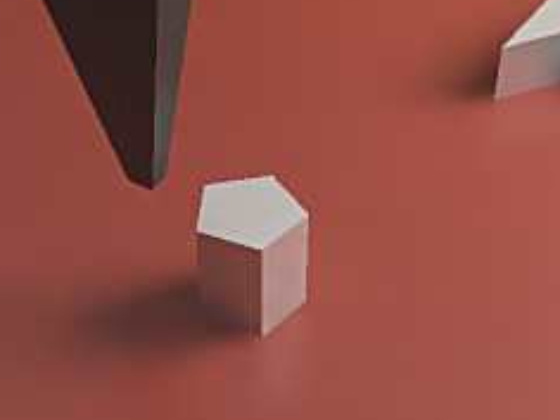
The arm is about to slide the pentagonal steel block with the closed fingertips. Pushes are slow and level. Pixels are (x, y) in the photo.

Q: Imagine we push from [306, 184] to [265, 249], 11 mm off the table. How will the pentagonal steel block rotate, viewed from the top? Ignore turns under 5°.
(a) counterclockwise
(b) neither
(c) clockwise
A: b
